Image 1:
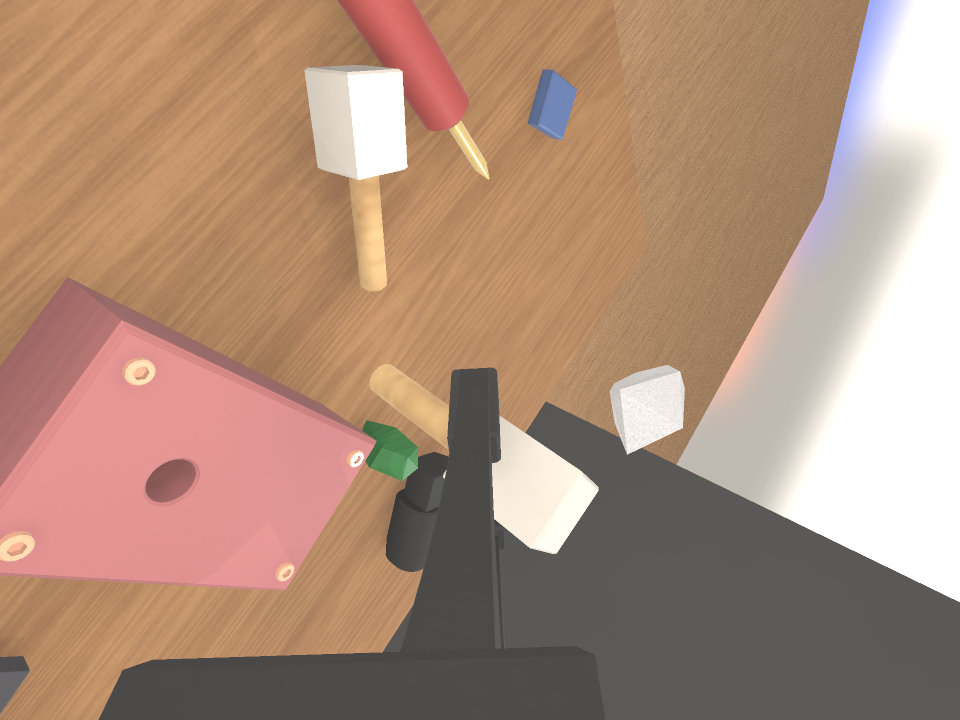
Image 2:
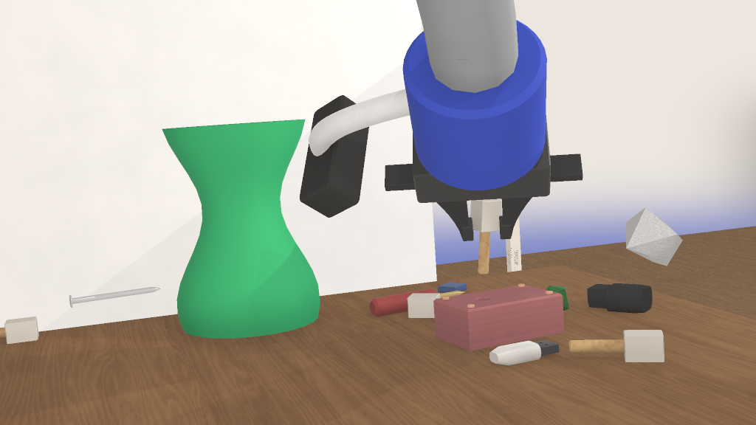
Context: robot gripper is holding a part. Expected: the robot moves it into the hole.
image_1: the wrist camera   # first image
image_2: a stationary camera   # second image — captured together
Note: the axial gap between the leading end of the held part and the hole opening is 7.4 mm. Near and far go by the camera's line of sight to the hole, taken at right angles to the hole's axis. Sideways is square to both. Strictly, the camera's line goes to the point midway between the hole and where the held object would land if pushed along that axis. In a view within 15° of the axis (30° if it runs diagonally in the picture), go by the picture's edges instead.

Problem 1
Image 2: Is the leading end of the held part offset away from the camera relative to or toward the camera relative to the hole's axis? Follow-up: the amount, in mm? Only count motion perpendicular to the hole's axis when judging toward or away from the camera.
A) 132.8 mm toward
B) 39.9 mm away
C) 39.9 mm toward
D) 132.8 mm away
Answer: B
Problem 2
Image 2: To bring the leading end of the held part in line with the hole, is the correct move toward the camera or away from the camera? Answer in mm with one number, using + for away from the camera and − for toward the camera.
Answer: -39.9
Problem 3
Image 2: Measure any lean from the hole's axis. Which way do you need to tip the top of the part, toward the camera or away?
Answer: away
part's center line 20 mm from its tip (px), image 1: (448, 426)
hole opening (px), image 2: (482, 298)
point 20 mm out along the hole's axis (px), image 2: (480, 265)
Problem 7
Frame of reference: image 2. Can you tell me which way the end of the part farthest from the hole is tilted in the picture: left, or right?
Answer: Right
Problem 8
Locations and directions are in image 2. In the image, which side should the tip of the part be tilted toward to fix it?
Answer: Right
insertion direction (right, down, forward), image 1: [-0.76, -0.36, 0.54]
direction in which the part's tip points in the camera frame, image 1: [-0.73, -0.46, 0.51]
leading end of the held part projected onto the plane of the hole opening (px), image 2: (483, 285)
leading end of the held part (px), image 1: (379, 376)
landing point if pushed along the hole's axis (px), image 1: (356, 362)
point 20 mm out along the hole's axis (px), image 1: (233, 546)
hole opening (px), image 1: (172, 482)
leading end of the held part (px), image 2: (483, 273)
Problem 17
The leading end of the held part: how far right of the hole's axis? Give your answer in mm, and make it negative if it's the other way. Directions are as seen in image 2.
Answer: 1.1
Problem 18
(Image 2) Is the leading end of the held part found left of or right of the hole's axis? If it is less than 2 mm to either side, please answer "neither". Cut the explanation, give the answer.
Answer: neither
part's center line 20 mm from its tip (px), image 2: (484, 242)
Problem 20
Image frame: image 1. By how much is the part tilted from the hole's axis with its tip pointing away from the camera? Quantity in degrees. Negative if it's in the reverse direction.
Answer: -4
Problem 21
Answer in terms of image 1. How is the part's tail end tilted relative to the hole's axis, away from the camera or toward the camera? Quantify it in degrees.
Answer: 4° away
